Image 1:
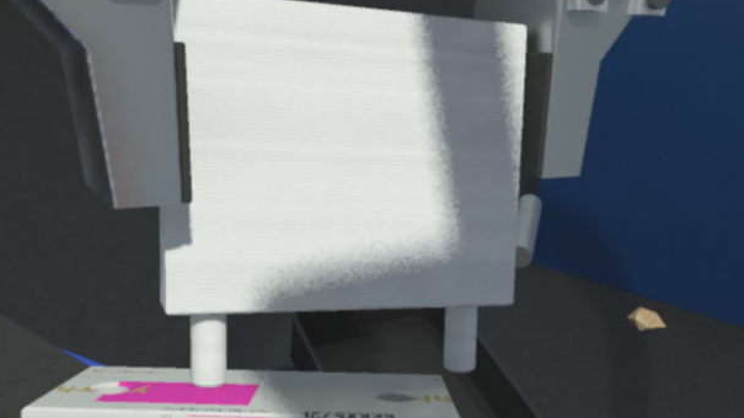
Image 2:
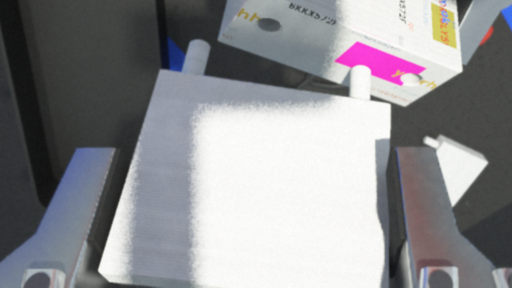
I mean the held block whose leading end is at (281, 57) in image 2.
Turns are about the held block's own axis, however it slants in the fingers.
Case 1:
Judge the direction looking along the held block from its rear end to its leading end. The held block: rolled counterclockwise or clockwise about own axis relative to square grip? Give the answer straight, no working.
Clockwise
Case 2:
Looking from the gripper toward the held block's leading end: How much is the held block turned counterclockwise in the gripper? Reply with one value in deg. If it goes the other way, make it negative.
-9
